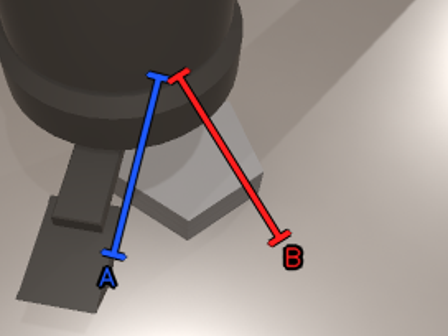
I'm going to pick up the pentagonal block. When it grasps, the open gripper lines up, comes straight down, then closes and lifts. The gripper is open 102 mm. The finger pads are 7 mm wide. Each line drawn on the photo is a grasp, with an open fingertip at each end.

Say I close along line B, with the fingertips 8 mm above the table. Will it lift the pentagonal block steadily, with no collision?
Yes.
